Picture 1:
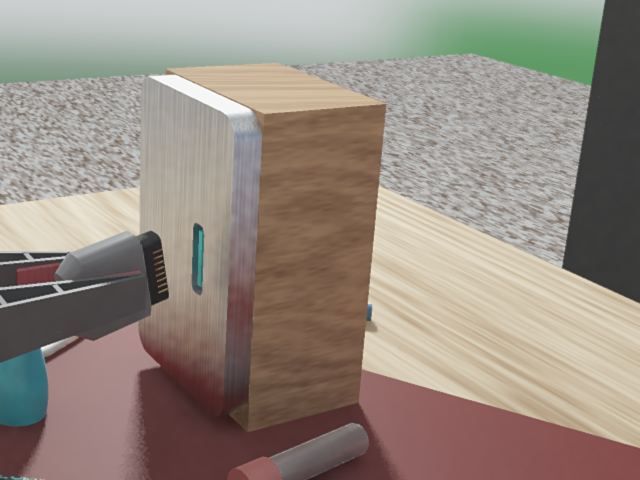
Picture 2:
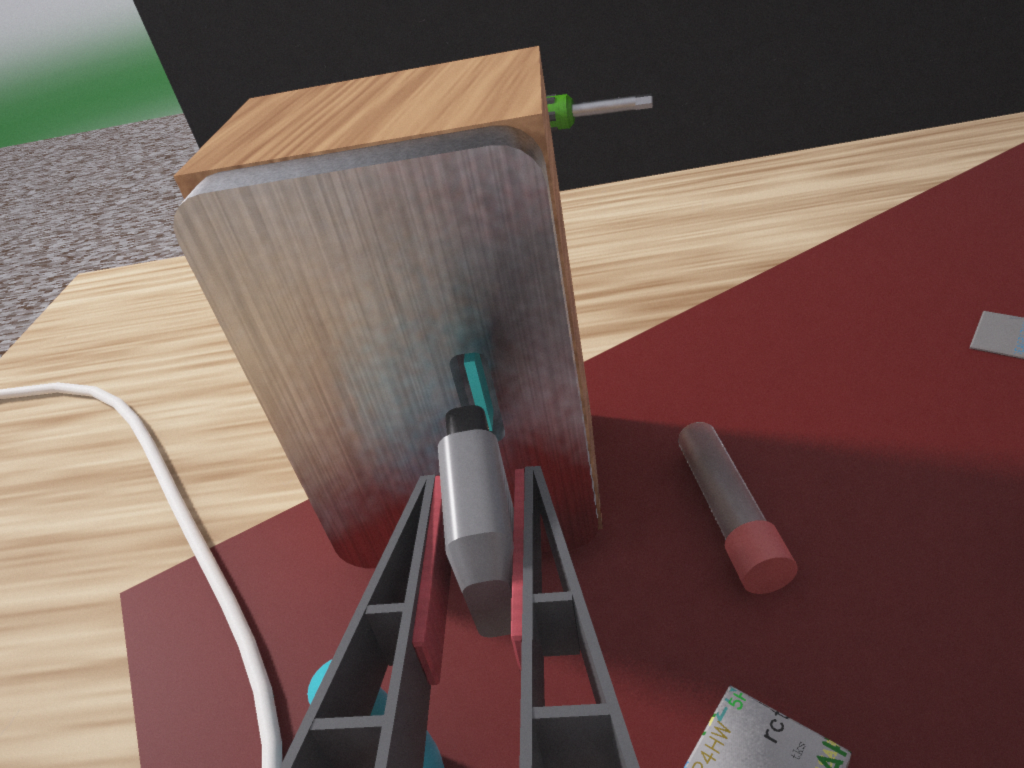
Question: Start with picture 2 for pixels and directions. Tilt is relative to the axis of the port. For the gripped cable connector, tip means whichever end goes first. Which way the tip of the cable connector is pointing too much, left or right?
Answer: It points too much to the left.
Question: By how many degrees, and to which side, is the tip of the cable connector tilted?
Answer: 9° to the left
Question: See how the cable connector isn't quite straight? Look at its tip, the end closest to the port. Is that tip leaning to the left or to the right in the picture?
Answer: Left
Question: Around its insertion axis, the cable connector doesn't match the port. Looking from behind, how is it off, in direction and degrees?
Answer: Clockwise by 2°
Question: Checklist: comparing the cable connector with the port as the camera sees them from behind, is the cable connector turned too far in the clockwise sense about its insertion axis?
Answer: Yes
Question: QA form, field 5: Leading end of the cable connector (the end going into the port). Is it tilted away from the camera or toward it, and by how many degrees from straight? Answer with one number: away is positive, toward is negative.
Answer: -8°
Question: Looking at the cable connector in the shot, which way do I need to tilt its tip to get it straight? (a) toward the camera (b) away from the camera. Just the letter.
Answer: b
